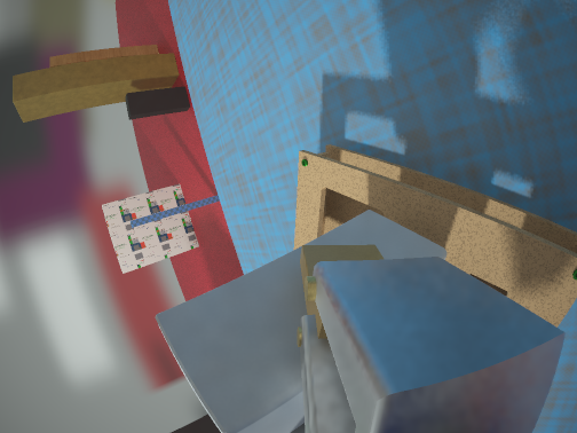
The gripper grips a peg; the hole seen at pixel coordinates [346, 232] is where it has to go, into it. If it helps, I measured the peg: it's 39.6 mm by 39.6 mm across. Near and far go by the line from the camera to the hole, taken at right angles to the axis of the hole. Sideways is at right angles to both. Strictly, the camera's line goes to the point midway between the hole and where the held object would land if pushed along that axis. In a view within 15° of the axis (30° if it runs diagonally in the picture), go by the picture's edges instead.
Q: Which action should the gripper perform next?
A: Swing the peg's rear end 4 deg nearer to the camera, pivoting on its tip. Shift the peg 26.7 mm toward the top of the picture and 25.7 mm further from the camera. Then push it straight in.

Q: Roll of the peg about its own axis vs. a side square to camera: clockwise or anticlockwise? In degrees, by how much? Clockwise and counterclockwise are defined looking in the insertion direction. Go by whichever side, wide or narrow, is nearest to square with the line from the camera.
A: anticlockwise, 25 deg
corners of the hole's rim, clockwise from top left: (321, 185), (385, 212), (369, 278), (315, 247)
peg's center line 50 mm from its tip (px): (310, 331)
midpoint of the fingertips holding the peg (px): (326, 306)
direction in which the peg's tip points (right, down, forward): [0.80, -0.29, 0.52]
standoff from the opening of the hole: 12.9 mm
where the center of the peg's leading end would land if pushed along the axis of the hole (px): (408, 253)
